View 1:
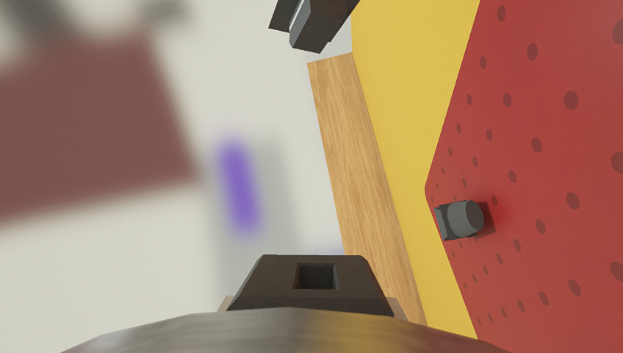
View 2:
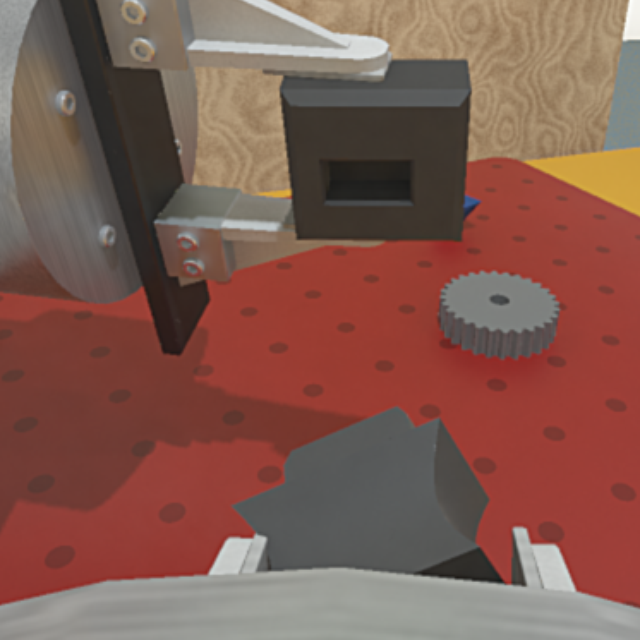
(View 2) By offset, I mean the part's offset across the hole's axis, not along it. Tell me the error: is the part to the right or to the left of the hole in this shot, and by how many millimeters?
To the right, 2.0 millimeters

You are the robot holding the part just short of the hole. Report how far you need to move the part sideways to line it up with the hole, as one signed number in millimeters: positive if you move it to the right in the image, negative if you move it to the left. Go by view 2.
-2.0 mm

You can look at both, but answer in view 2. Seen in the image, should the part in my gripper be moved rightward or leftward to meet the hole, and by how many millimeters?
Leftward, 2.0 mm

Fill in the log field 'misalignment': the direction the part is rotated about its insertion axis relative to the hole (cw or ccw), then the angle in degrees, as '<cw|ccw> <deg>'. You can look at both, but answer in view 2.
ccw 22

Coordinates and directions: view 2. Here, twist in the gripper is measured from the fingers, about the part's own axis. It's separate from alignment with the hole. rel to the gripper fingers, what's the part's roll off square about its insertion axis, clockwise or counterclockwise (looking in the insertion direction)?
counterclockwise

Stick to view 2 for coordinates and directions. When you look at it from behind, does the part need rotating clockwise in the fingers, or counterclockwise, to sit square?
clockwise

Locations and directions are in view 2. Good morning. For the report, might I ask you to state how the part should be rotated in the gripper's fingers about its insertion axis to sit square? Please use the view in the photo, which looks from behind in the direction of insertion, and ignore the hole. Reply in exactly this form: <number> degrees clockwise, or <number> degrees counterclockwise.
22 degrees clockwise

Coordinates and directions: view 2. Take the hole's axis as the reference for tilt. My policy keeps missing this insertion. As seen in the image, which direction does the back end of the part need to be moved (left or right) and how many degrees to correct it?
Left, 13 degrees
